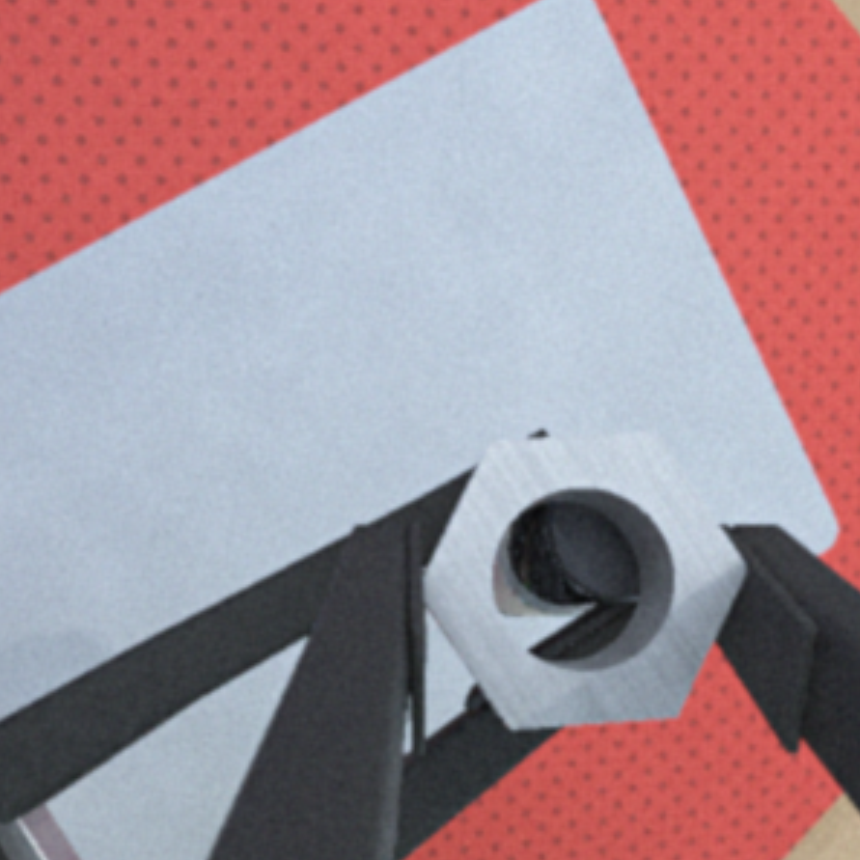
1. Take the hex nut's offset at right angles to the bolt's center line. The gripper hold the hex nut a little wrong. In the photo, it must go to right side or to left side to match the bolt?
Right side
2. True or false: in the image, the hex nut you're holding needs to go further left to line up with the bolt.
False
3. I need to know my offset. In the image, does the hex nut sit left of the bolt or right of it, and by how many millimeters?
Left of it, 9.8 mm
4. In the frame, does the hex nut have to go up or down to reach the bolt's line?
It has to go up in the frame.
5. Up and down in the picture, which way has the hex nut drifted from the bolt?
Down
